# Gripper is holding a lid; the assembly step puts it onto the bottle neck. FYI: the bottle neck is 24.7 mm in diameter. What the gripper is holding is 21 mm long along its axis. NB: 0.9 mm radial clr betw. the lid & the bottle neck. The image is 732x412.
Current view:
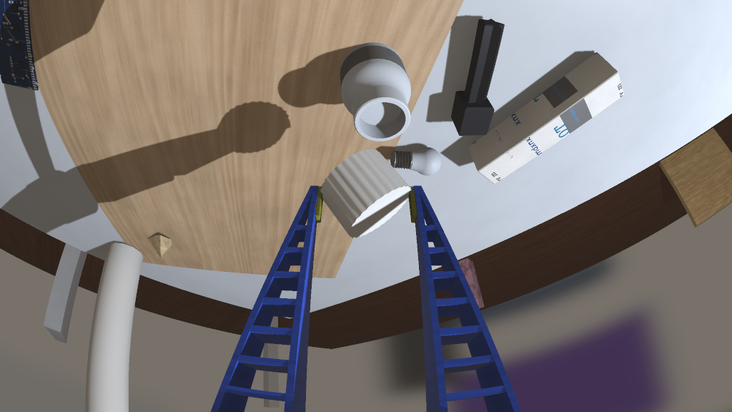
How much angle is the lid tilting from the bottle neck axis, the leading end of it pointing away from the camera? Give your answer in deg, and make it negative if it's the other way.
-13

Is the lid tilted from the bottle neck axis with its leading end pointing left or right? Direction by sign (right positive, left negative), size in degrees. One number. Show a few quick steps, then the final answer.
Leading end at [351, 176]
20 mm back along its center line: [379, 211]
If it were straight, that would be at [354, 215]
The difference has a component of 24.9 px right
At about 2.52 px/mm, that's 24.9 / 2.52 = 9.9 mm
Its rear end leans asin(9.9 / 20) = 30° that way, so its leading end points left
=> -30

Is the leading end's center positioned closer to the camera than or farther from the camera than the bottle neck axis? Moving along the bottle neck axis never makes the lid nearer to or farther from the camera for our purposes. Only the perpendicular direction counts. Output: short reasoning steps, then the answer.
Leading end at [351, 176], bottle neck at [382, 121]
Gap along the axis ≈ 16.5 mm
Pushed straight on, it lands at [349, 149]
Its miss has a component of 23.6 px farther from the camera
Scale that way ≈ 1.65 px/mm
Offset = 23.6 / 1.65 = 14.3 mm
=> Farther
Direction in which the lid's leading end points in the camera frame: [-0.58, -0.74, 0.33]
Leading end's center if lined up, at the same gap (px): [387, 147]
